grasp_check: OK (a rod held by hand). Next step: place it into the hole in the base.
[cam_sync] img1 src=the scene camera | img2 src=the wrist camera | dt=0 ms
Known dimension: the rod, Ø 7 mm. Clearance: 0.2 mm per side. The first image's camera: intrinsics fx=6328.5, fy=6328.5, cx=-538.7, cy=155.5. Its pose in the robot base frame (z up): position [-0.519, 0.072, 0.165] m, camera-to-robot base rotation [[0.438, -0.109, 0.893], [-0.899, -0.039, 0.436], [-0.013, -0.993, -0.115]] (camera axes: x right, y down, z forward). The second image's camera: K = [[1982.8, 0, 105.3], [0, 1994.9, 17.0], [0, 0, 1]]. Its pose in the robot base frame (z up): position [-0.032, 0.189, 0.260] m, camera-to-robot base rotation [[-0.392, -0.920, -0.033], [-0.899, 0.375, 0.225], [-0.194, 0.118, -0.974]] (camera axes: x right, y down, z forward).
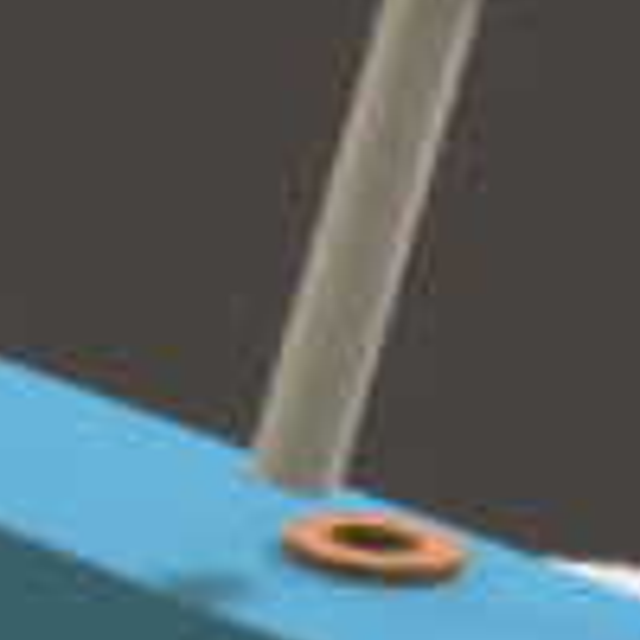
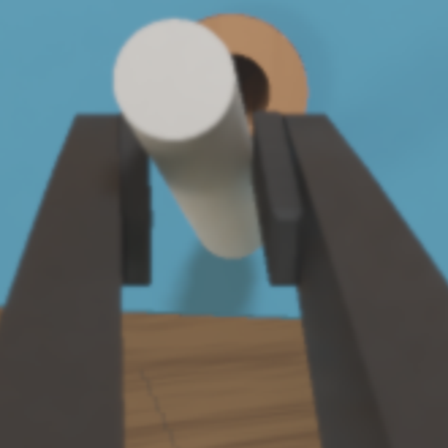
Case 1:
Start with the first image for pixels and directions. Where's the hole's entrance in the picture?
(374, 539)
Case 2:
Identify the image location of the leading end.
(289, 490)
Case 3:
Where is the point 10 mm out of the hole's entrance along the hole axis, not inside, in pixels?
(389, 416)
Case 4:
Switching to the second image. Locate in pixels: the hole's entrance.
(231, 92)
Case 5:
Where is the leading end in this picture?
(232, 220)
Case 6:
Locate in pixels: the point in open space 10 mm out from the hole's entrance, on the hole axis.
(233, 110)
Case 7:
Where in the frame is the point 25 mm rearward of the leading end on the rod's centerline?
(217, 184)
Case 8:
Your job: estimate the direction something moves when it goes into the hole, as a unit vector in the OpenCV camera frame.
[0.04, -0.12, 0.99]
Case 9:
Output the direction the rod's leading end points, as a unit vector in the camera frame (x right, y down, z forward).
[0.11, 0.21, 0.97]
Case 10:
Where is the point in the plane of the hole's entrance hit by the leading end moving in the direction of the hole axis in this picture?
(231, 207)
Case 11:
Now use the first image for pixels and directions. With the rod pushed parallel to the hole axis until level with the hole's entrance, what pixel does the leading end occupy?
(281, 558)
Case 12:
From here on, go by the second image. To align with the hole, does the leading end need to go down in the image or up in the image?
up
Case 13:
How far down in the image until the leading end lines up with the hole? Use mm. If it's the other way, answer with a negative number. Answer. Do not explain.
-11
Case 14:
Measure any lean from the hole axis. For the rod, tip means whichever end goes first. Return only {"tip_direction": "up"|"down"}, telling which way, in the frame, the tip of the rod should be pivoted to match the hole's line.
{"tip_direction": "up"}
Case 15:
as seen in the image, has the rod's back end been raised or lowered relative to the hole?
it's been raised.
